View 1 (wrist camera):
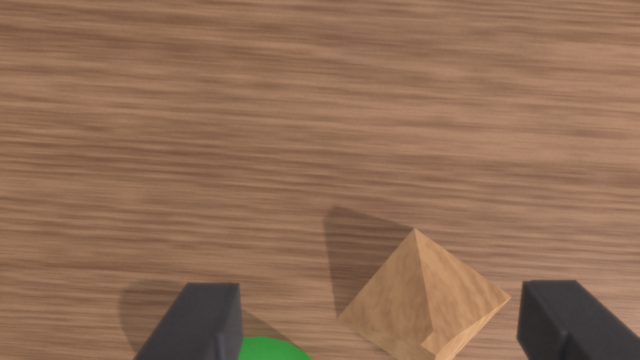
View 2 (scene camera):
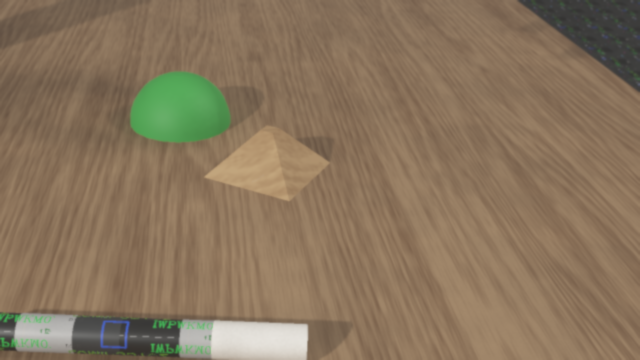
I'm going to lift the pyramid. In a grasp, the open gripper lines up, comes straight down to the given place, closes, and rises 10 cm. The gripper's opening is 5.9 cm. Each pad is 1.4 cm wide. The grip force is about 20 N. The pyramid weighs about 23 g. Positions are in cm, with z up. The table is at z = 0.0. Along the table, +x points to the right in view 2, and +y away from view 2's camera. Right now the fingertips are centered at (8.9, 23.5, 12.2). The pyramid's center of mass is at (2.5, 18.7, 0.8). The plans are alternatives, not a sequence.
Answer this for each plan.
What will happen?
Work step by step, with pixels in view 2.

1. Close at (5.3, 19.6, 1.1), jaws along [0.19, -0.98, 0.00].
Open fingertips: (306, 131) and (323, 171)
Their height above the table: 1.1 cm
Way in: clear.
The fingers overlap it by 0.4 cm from their tips.
They meet a corner or a slope.
That's too steep for friction to hold.
Answer: It slips out of the fingers as they lift.

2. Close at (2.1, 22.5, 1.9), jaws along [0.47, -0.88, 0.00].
Open fingertips: (249, 102) and (286, 135)
Their height above the table: 1.9 cm
Way in: a finger hits the pyramid at (281, 130).
Answer: A finger hits the pyramid on the way in.
